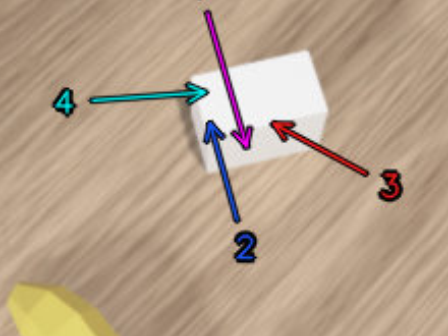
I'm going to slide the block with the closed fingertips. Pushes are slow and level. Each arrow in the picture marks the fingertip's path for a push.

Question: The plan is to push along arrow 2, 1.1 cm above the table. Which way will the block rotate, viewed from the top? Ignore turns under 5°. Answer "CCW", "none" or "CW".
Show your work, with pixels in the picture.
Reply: The push goes from (237, 220) to (210, 123).
In the picture, it goes mostly up.
The center of mass is at (256, 113). Projected to the push's height, it's at (255, 119).
The push's line passes left of the center of mass.
Pushing up, left of the center of mass, turns it clockwise.
Answer: CW
